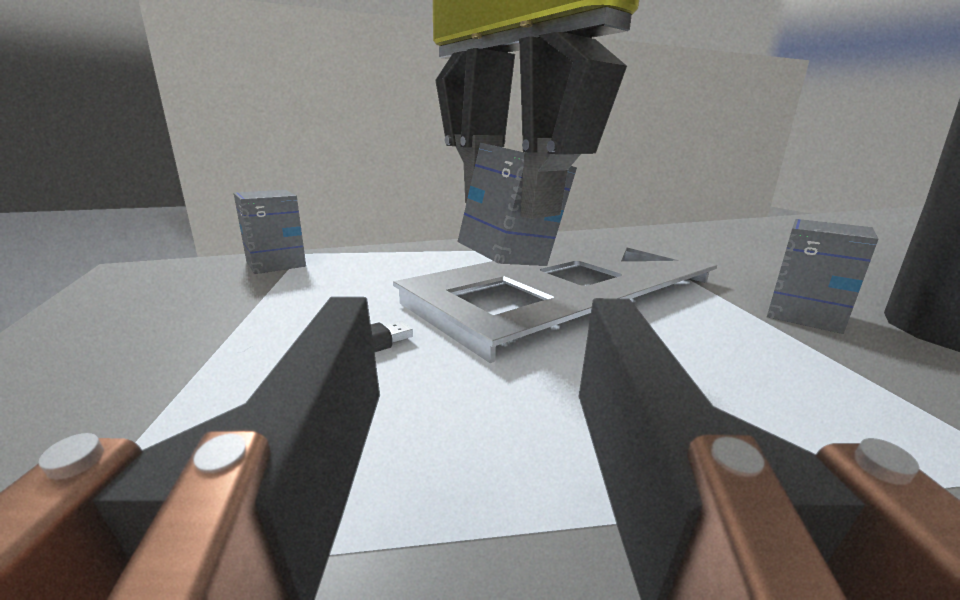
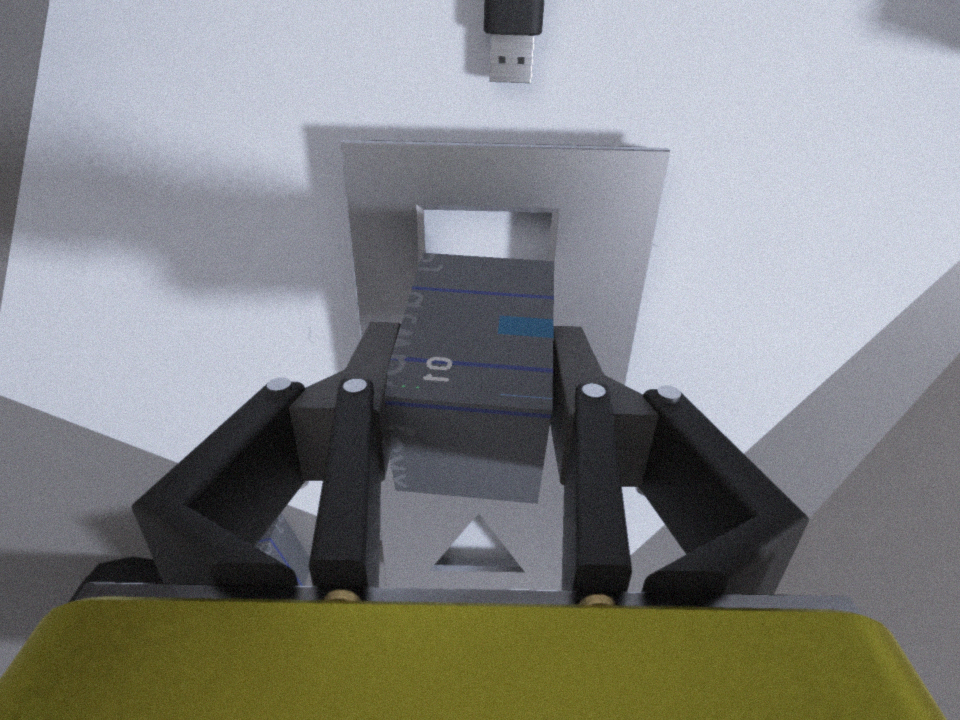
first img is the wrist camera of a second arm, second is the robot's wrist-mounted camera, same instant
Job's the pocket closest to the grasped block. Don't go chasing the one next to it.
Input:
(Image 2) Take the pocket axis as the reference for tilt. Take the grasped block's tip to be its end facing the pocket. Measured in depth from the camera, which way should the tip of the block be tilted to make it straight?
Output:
Away from the camera

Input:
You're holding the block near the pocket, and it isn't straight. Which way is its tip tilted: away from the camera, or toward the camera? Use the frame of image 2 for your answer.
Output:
toward

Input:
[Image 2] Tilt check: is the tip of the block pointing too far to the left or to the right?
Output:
right

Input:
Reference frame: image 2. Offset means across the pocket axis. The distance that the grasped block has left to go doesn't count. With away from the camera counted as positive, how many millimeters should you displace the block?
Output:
-1.1 mm

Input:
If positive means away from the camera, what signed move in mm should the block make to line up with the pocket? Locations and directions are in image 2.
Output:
-1.1 mm
